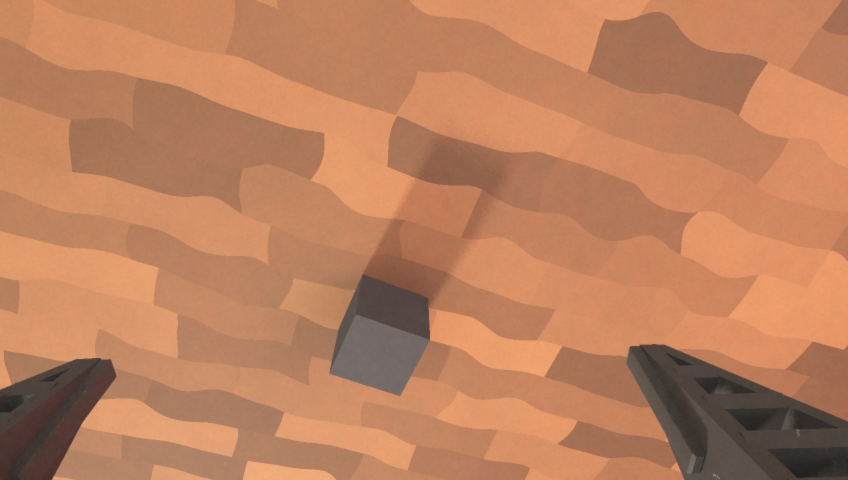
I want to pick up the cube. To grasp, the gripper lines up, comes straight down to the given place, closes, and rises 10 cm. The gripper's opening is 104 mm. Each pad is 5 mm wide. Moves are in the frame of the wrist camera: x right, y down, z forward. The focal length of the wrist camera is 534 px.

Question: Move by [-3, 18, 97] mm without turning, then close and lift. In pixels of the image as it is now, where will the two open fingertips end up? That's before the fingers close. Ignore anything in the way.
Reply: [254, 353] and [524, 346]

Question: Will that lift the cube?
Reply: Yes

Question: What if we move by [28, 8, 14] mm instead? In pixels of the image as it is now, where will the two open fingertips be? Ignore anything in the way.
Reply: [272, 386] and [725, 374]

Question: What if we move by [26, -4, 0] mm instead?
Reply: [241, 346] and [751, 333]
